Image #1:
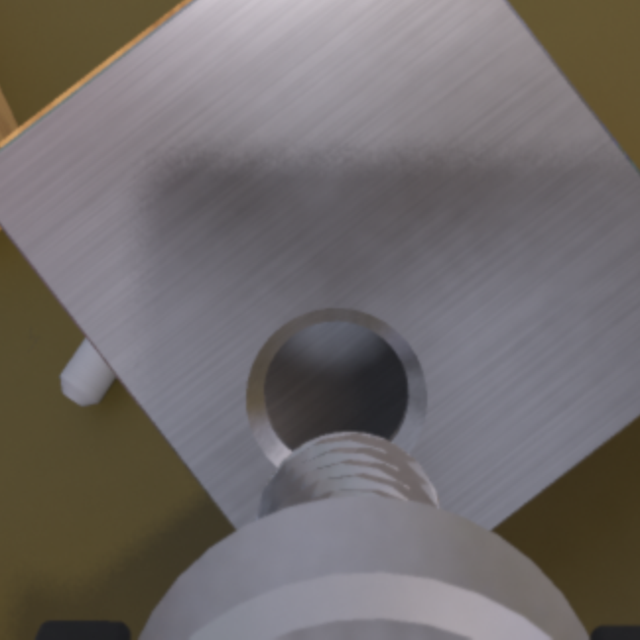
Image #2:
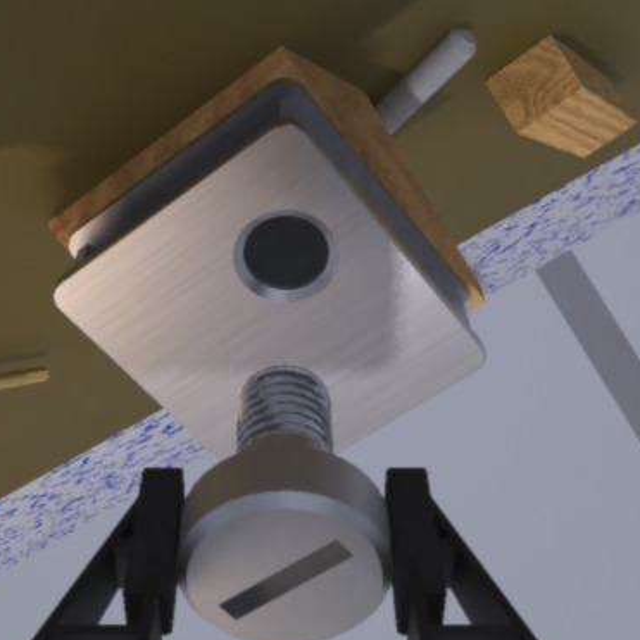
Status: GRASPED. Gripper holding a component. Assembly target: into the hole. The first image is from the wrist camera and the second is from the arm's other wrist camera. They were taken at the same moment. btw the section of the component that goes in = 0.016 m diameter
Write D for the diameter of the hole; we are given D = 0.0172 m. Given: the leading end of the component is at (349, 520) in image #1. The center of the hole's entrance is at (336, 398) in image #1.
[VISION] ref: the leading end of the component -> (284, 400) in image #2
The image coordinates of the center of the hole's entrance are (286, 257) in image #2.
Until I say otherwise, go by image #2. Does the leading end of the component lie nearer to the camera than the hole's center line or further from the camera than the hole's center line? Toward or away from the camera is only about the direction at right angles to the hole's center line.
Further
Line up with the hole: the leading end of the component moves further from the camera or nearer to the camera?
Nearer
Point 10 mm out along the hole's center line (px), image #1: (338, 431)
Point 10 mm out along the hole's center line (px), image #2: (286, 283)
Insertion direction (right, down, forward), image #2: [0.00, -0.55, 0.84]
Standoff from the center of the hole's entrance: 40.7 mm
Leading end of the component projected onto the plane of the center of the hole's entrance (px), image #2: (284, 276)
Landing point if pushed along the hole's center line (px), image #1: (339, 361)
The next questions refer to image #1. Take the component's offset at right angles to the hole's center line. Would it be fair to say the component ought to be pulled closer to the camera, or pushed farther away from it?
pushed
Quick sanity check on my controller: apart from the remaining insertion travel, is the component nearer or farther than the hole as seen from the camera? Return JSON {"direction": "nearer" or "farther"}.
{"direction": "nearer"}
